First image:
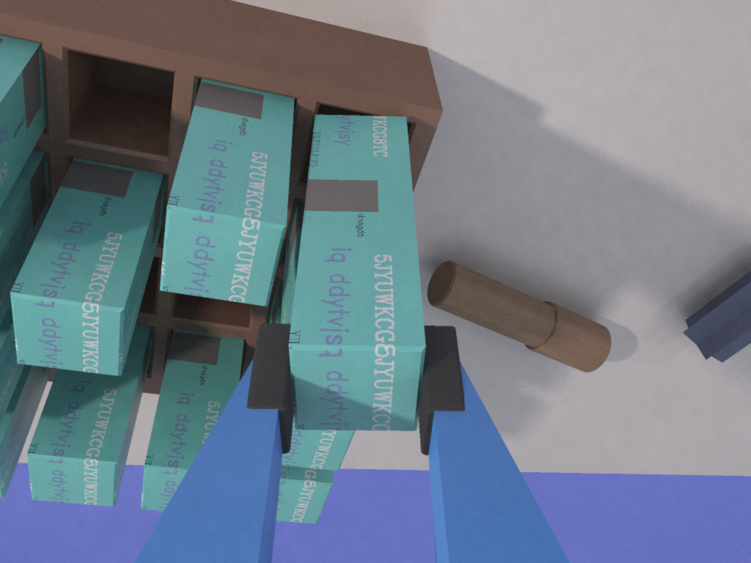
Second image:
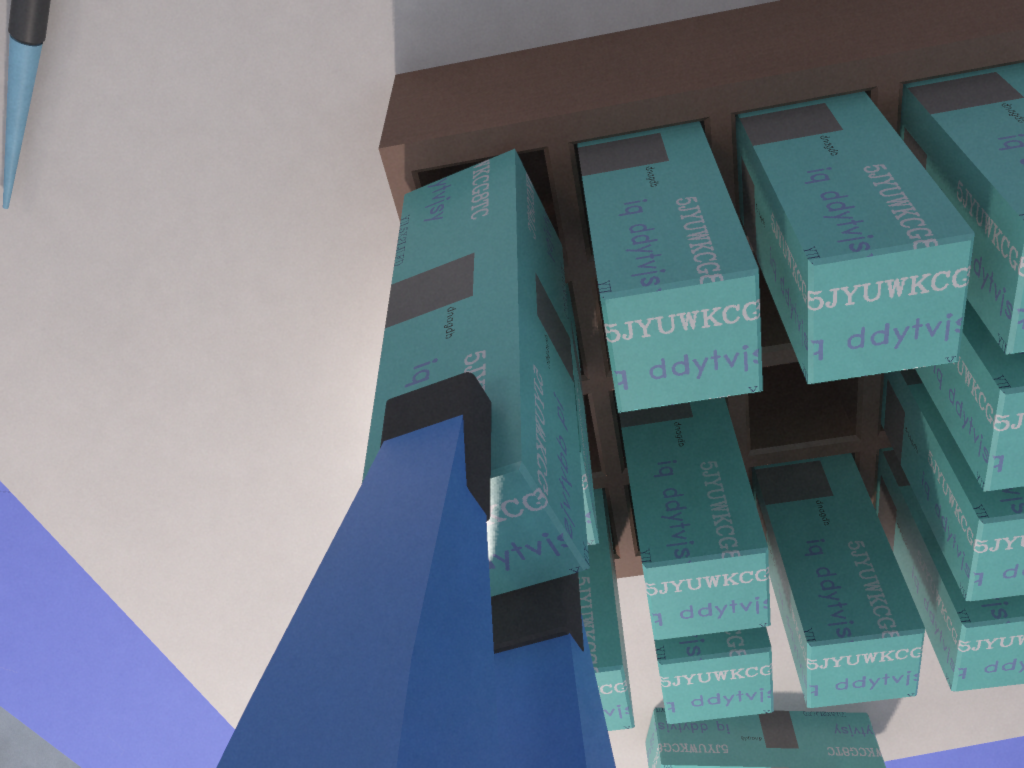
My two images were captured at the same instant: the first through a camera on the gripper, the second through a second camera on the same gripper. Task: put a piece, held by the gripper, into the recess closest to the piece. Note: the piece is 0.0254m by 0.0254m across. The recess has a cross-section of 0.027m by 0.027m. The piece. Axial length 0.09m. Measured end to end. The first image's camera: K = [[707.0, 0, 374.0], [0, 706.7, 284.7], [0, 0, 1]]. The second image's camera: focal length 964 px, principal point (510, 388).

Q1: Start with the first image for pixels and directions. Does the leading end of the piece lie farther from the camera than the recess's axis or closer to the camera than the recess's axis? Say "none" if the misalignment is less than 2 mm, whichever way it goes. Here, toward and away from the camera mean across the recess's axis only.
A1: none

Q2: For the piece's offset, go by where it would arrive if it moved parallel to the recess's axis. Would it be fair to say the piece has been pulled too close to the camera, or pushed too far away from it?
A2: pulled

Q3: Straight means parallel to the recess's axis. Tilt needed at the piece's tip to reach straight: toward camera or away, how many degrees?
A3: Toward, 2°

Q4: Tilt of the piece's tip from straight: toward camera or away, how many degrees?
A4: Away, 2°

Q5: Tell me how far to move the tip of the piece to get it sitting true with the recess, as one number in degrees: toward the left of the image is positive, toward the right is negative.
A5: 3°

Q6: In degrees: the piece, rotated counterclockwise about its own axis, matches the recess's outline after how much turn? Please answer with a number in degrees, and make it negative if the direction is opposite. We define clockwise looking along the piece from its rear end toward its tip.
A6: -13

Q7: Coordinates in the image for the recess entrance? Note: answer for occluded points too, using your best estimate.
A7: (355, 155)

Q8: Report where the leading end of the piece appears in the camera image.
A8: (360, 154)

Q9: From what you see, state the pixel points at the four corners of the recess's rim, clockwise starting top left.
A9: (319, 105), (412, 125), (386, 200), (300, 184)

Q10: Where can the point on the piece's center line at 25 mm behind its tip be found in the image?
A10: (359, 203)

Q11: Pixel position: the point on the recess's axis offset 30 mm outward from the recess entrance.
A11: (358, 217)

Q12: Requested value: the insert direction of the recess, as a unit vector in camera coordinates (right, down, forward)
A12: [-0.05, -0.68, 0.73]

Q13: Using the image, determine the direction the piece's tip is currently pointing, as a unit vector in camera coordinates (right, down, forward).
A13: [-0.01, -0.66, 0.75]

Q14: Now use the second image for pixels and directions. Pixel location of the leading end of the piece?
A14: (484, 218)

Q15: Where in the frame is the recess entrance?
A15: (492, 219)

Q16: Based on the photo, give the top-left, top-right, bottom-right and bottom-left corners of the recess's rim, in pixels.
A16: (417, 174), (543, 151), (563, 262), (446, 282)

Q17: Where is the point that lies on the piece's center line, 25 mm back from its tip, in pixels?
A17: (483, 286)

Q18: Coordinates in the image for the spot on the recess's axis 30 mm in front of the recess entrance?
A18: (492, 295)

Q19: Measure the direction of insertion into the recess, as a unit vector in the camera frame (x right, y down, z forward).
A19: [-0.01, -0.62, 0.78]

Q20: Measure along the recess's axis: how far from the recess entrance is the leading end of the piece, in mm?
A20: 1.0 mm

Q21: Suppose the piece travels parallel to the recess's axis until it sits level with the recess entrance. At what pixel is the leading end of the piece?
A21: (485, 216)

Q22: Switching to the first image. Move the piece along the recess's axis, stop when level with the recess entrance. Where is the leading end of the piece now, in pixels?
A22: (360, 152)
